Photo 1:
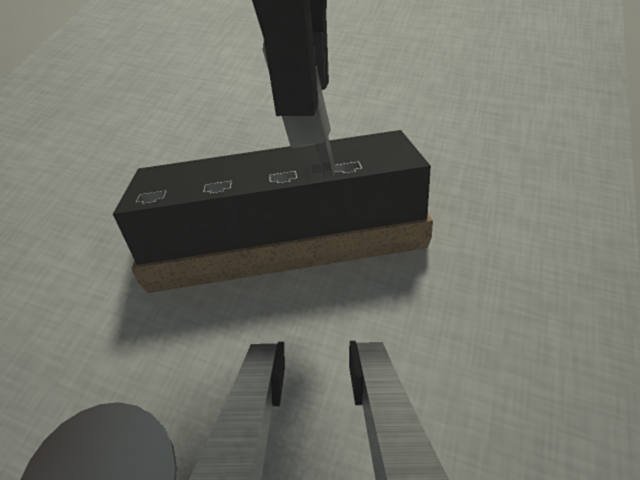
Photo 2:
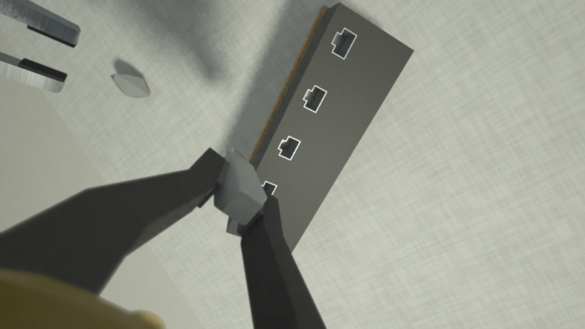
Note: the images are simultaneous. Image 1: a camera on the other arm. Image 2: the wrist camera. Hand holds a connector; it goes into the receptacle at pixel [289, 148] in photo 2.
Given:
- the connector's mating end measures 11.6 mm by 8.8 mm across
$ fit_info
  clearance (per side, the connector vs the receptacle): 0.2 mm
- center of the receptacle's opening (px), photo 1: (283, 176)
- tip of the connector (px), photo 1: (321, 176)
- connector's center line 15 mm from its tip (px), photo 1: (311, 139)
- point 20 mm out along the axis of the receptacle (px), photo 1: (275, 135)
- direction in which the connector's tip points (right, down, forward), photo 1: [0.24, 0.84, 0.49]
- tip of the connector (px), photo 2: (231, 159)
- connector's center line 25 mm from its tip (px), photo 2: (235, 176)
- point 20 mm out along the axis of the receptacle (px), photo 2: (293, 161)
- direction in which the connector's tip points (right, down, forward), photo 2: [-0.27, -0.31, 0.91]
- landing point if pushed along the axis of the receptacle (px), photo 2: (233, 152)
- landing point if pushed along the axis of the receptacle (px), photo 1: (323, 200)
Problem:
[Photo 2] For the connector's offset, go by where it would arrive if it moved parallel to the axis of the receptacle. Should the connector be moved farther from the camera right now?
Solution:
No
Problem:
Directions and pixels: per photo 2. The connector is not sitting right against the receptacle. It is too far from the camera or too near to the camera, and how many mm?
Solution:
Too far from the camera, by 1.5 mm.
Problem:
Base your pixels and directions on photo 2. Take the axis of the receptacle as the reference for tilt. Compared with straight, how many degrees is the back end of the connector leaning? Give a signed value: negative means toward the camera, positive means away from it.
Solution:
-4°
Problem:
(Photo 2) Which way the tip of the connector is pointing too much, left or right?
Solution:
It points too much to the left.
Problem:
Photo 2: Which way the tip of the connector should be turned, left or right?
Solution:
It should be turned to the right.
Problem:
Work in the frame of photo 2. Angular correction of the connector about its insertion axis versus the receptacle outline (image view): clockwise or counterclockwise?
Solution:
counterclockwise
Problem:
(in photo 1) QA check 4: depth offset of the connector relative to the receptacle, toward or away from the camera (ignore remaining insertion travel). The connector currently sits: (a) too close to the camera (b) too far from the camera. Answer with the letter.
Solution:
a
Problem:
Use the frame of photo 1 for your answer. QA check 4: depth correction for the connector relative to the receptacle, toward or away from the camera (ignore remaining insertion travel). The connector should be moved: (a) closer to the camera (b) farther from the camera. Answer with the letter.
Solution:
b
